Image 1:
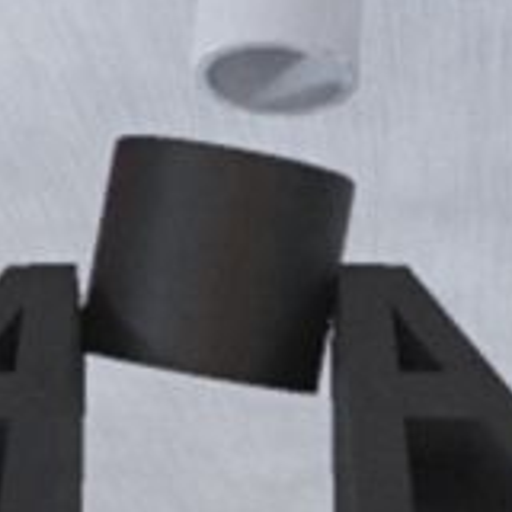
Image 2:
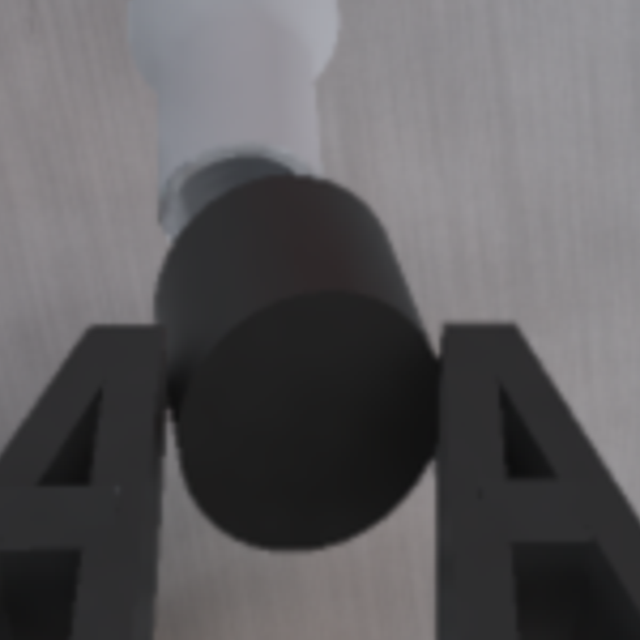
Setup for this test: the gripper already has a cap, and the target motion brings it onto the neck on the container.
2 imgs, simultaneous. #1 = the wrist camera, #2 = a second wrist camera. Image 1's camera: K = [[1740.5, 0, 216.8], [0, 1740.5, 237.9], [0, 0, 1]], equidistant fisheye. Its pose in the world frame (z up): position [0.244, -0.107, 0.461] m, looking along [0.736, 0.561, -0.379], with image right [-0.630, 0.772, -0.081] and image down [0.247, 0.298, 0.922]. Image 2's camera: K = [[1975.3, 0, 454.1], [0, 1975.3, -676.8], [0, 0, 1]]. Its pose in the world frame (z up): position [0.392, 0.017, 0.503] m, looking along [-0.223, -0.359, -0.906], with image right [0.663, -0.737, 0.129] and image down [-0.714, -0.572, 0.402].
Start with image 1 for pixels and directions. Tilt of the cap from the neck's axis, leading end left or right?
Right
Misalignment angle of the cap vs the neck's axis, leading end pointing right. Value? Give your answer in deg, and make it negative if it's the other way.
+6
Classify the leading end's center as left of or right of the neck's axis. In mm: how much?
Left, 2 mm
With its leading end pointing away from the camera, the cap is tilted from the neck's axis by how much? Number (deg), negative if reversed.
-19
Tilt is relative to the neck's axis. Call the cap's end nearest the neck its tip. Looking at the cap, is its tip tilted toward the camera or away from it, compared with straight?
toward
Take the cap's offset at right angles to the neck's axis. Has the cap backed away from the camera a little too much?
No
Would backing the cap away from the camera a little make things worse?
No
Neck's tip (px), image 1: (274, 80)
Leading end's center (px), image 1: (236, 158)
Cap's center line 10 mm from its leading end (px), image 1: (205, 325)
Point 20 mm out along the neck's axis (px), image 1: (249, 395)
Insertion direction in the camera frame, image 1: [0.08, -0.92, 0.38]
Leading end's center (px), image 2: (275, 289)
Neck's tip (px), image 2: (241, 206)
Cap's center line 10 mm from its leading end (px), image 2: (304, 390)
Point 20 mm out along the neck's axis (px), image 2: (253, 513)
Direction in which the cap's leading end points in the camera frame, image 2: [-0.24, -0.08, 0.97]
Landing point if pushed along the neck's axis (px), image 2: (271, 212)
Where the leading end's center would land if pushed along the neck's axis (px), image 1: (243, 73)
